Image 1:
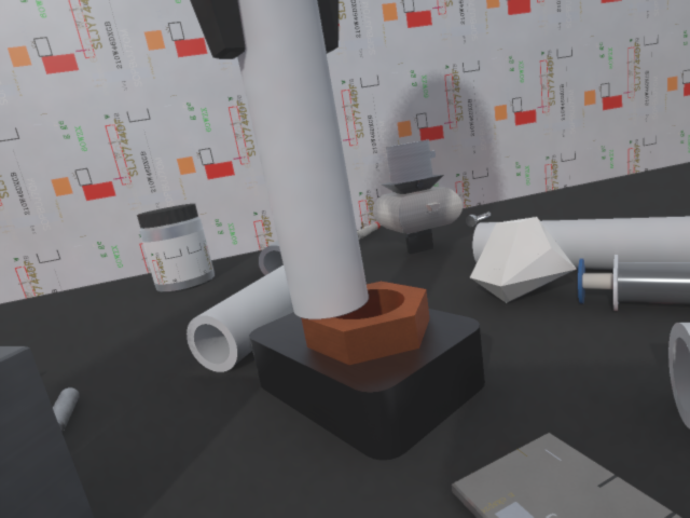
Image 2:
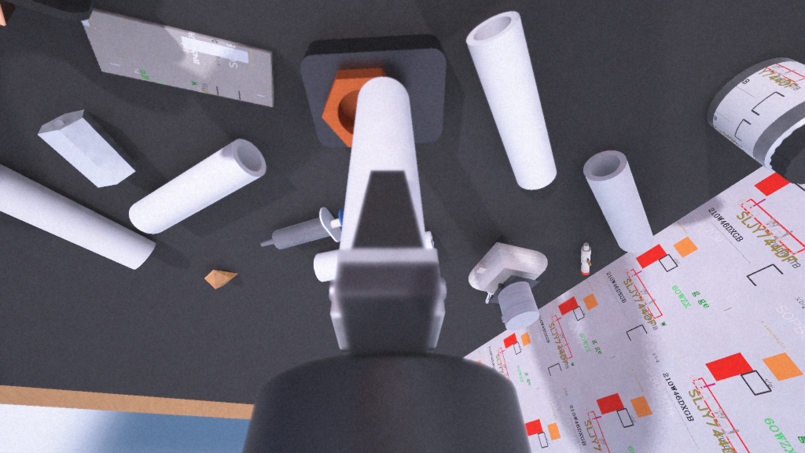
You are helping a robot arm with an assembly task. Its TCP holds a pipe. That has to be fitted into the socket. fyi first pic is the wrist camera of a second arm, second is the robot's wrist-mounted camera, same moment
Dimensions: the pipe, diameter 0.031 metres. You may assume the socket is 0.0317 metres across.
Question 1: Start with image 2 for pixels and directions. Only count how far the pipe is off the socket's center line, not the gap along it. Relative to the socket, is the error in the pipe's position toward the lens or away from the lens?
Toward the lens
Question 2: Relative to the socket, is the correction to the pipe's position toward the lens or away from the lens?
Away from the lens
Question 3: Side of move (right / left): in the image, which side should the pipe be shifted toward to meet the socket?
Left
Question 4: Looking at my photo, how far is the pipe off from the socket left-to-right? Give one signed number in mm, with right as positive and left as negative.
+11.8 mm
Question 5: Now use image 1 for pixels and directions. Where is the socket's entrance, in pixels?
(364, 303)
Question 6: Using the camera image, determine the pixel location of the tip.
(331, 302)
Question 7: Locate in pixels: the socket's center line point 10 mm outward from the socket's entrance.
(360, 279)
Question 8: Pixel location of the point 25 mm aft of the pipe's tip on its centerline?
(319, 244)
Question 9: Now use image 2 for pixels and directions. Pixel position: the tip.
(383, 103)
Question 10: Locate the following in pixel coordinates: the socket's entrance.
(363, 114)
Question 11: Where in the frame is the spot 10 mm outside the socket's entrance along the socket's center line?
(362, 123)
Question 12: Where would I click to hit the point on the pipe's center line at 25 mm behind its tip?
(383, 124)
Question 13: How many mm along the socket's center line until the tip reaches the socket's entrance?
0.4 mm
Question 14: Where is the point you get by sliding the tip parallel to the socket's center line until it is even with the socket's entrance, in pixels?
(383, 102)
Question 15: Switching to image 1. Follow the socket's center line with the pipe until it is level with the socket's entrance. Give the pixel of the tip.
(331, 303)
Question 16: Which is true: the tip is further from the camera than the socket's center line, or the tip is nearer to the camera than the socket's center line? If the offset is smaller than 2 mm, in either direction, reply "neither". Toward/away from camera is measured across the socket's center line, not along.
further
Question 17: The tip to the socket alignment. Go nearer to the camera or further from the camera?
nearer
